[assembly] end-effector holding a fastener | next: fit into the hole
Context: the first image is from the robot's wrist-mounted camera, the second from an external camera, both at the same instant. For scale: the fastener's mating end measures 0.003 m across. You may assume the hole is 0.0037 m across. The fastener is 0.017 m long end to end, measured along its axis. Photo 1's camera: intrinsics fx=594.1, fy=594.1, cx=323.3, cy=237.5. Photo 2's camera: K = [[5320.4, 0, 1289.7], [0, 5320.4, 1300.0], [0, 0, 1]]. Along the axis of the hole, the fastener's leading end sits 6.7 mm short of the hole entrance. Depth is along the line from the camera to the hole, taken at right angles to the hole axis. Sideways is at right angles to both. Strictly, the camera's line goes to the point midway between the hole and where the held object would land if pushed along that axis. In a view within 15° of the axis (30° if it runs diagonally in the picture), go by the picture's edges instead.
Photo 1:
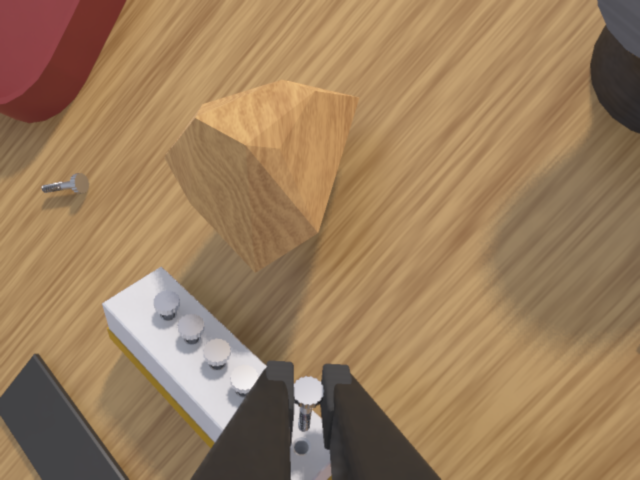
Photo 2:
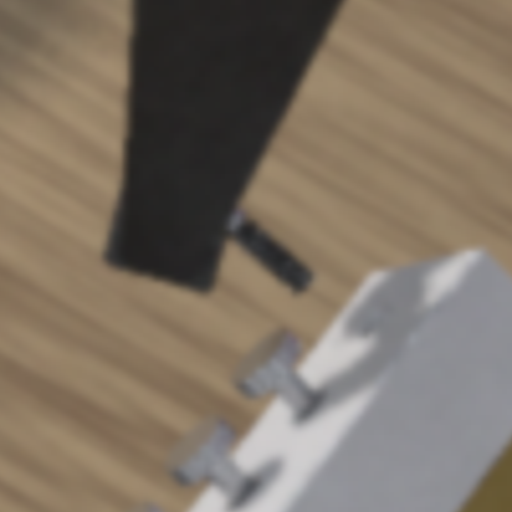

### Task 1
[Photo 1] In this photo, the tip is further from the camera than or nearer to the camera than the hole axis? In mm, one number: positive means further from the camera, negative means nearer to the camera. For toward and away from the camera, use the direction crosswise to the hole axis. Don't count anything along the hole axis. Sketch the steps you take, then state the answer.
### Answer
Photo 1: tip at (303, 426), hole at (301, 446)
Photo 2: tip at (305, 284), hole at (373, 320)
Let g be the gap along the axis, d the offset away from photo 1's camera, and s the offset to the right in photo 1
s ≈ -0.4 mm
In photo 1 it looks 4.6 mm out along the axis: 0.38 g + 0.92 d = 4.6
In photo 2 it looks 6.6 mm out along the axis: 0.96 g + 0.15 d + 0.24 s = 6.6
Solving: g = 6.6 mm, d = 2.3 mm
Answer: 2.3

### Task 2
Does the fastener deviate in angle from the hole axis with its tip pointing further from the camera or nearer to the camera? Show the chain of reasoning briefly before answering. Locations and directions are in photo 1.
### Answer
Tip at (303, 426)
10 mm back along its center line: (306, 406)
If it were straight, that would be at (307, 408)
The difference has a component of 2.1 px further from the camera
At about 4.02 px/mm, that's 2.1 / 4.02 = 0.5 mm
Its back end leans asin(0.5 / 10) = 3° that way, so its tip points nearer to the camera
Answer: Nearer

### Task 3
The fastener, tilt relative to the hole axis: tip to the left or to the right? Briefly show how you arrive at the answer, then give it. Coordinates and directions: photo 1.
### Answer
Tip at (303, 426)
10 mm back along its center line: (306, 406)
If it were straight, that would be at (307, 408)
The difference has a component of 1.6 px to the left
At about 4.3 px/mm, that's 1.6 / 4.3 = 0.4 mm
Its back end leans asin(0.4 / 10) = 2° that way, so its tip points to the right
Answer: Right
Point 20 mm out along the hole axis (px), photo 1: (308, 411)
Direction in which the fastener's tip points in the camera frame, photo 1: [-0.08, 0.70, 0.71]
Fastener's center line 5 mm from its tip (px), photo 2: (265, 249)
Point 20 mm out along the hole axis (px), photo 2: (220, 167)
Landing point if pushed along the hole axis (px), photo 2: (355, 335)
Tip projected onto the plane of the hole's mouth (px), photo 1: (301, 437)
